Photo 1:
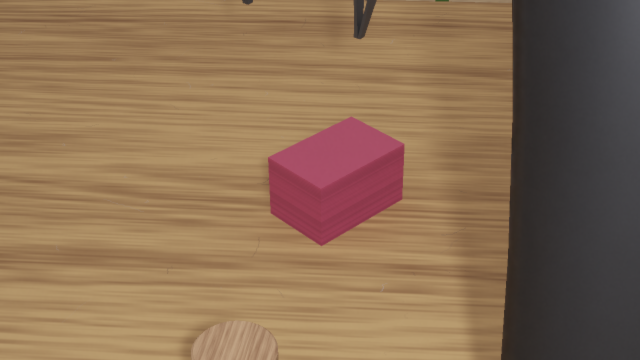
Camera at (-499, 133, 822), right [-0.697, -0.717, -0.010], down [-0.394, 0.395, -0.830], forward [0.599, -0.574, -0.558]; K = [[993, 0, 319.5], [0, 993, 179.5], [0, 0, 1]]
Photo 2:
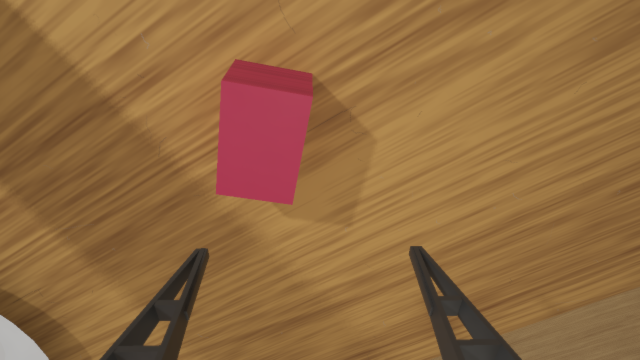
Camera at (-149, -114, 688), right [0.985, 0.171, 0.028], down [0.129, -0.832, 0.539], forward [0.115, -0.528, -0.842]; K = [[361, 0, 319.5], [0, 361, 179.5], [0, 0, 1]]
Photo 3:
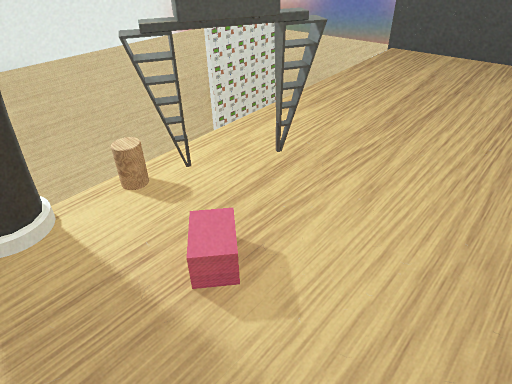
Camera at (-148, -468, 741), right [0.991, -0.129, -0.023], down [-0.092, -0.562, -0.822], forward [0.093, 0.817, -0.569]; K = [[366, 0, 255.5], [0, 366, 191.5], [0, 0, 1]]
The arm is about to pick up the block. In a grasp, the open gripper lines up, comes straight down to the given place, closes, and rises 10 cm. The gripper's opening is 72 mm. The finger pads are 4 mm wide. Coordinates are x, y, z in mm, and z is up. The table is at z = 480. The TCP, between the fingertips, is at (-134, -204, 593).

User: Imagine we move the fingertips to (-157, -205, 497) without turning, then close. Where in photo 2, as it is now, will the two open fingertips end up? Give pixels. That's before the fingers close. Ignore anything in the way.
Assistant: (207, 130) and (332, 130)

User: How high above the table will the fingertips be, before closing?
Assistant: 17 mm

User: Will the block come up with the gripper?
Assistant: Yes.

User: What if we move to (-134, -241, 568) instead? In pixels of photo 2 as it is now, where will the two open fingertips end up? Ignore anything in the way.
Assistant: (220, 271) and (373, 269)

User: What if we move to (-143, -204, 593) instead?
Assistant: (184, 249) and (386, 247)

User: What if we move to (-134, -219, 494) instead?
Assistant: (246, 154) and (363, 154)
